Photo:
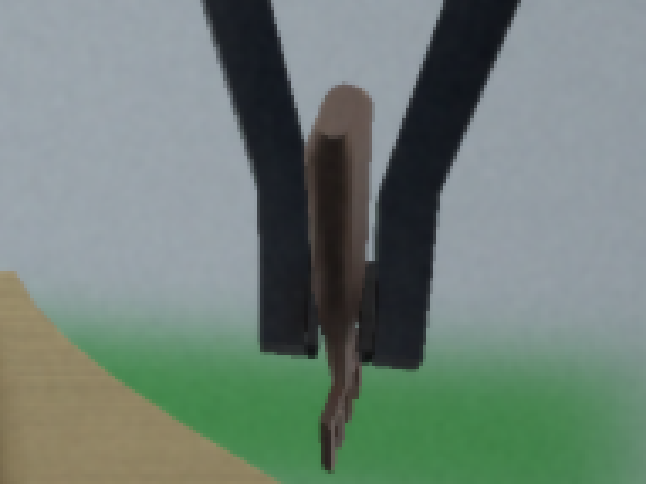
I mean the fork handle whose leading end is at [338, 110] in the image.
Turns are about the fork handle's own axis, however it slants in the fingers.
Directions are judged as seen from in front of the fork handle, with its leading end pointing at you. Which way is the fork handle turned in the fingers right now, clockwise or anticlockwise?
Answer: Clockwise
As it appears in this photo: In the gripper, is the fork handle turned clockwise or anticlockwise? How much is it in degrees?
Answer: Clockwise, 15°
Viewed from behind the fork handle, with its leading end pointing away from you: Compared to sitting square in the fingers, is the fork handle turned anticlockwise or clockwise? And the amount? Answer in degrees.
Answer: Anticlockwise, 15°
